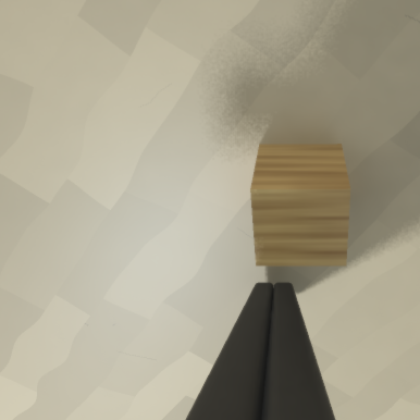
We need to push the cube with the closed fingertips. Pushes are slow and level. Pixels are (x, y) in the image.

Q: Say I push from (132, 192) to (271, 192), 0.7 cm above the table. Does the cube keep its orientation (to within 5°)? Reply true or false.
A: true
